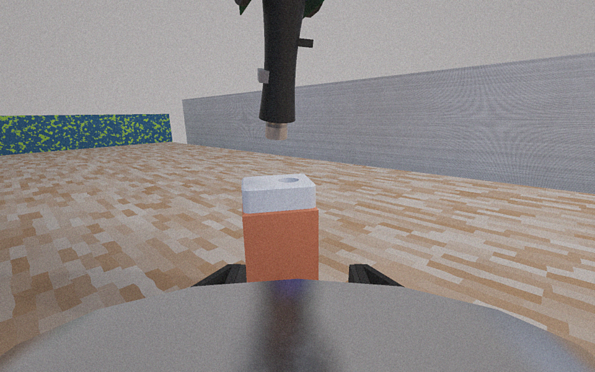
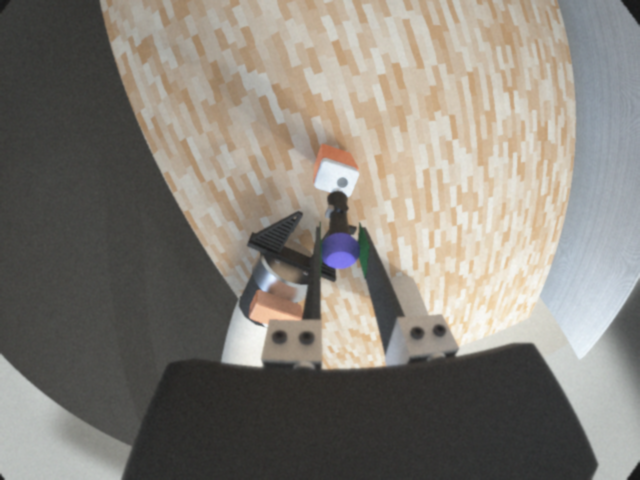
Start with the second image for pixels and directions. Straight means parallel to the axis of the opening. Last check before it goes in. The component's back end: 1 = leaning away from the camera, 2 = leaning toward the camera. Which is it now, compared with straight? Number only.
1

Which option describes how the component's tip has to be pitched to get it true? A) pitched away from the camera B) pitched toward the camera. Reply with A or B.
A

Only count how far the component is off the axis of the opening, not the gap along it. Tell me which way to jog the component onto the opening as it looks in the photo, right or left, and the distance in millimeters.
Right, 6 millimeters

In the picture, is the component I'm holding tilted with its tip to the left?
No
